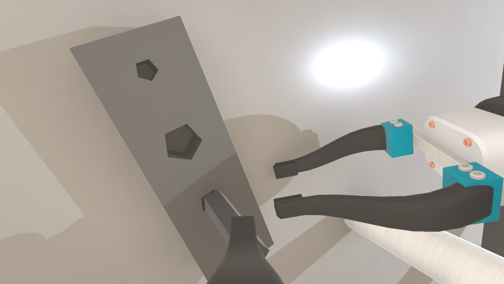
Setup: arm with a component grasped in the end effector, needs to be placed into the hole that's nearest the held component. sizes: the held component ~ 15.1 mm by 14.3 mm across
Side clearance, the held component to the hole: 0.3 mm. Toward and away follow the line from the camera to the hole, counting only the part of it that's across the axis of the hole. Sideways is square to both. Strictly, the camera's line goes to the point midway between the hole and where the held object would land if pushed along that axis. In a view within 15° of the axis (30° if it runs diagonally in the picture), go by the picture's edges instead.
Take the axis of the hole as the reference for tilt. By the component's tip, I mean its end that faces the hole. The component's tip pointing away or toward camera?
toward

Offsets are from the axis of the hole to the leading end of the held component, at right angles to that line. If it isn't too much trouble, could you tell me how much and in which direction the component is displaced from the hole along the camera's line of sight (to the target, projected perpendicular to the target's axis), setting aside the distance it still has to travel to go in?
1.9 mm toward the camera

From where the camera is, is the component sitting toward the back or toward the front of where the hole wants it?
front

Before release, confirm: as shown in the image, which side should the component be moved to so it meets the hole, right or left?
Left
